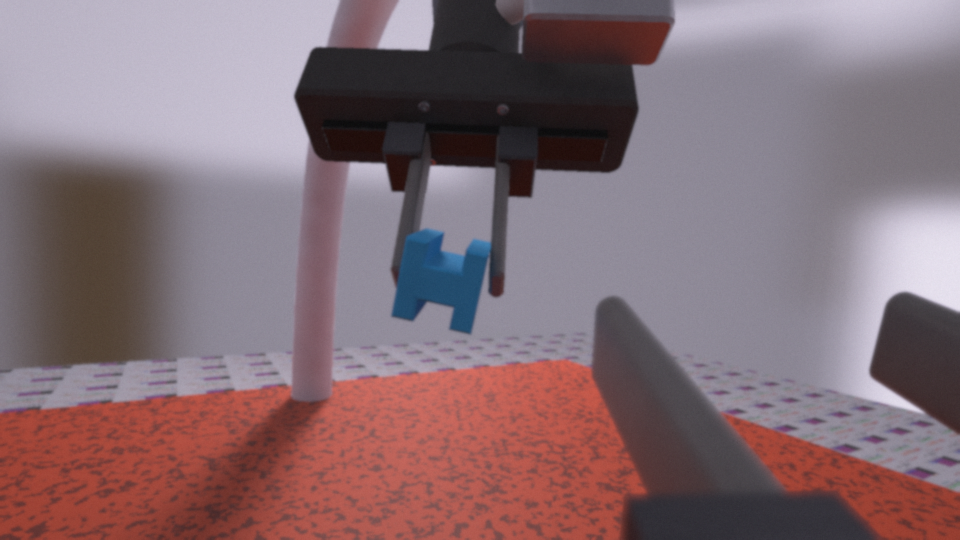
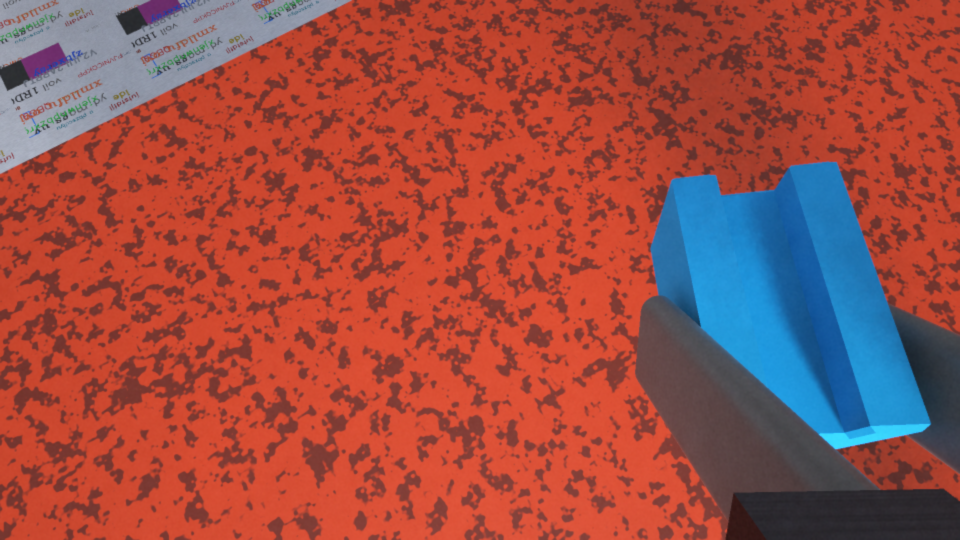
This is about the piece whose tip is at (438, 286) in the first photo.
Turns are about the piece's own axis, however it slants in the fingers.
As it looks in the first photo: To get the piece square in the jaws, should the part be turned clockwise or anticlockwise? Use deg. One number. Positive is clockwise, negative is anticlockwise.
-10

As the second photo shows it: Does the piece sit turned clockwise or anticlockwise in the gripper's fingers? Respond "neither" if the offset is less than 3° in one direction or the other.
Anticlockwise

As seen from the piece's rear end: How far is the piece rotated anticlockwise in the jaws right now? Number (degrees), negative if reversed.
+10
